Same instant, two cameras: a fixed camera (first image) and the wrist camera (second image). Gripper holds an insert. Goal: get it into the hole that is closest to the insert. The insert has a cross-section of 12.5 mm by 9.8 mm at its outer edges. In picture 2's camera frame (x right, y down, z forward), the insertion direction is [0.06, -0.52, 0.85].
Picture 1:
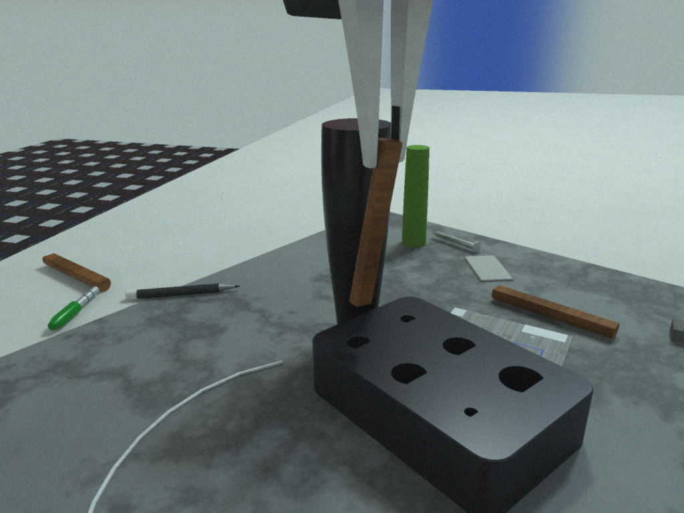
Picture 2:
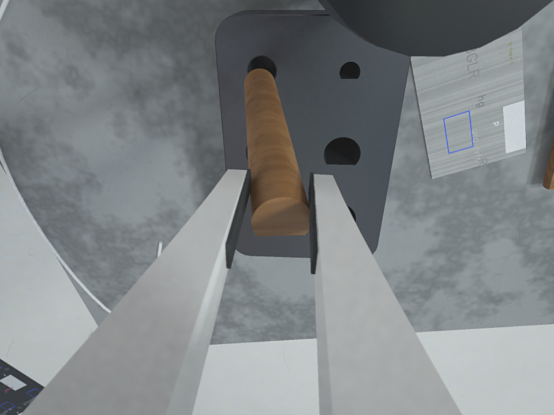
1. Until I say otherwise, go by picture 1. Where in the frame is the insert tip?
(360, 302)
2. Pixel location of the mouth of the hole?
(358, 341)
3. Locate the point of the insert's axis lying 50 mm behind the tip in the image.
(376, 218)
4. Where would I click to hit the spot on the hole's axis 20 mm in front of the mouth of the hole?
(358, 311)
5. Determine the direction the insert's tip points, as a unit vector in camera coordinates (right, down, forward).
[-0.15, 0.92, 0.36]
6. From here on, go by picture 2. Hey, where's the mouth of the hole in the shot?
(261, 71)
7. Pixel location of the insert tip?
(259, 84)
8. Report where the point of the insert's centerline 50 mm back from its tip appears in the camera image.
(268, 137)
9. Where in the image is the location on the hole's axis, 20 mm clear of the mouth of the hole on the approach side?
(257, 81)
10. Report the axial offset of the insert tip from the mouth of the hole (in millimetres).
25.2 mm
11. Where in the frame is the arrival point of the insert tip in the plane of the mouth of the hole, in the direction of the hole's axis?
(265, 71)
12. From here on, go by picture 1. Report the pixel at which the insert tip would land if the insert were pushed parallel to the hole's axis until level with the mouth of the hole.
(360, 340)
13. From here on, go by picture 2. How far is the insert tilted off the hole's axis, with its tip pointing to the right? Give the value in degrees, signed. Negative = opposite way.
-8
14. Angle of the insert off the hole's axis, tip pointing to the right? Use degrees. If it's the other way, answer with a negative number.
-8
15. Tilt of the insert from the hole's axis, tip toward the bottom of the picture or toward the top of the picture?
up
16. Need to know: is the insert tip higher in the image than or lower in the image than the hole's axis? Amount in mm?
0.0 mm
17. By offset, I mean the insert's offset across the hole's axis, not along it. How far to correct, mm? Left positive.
1.5 mm
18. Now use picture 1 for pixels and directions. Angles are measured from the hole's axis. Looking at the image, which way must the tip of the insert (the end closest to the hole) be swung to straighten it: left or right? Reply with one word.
right
